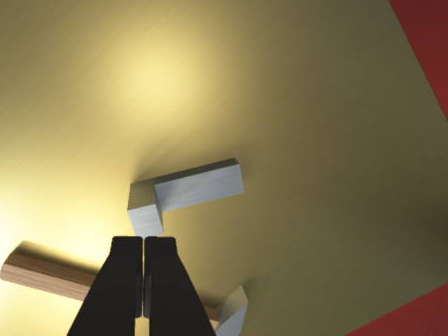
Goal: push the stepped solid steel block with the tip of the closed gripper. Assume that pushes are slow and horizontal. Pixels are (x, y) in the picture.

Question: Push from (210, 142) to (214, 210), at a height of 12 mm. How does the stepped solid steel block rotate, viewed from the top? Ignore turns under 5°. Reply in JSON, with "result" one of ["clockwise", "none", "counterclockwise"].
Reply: {"result": "clockwise"}
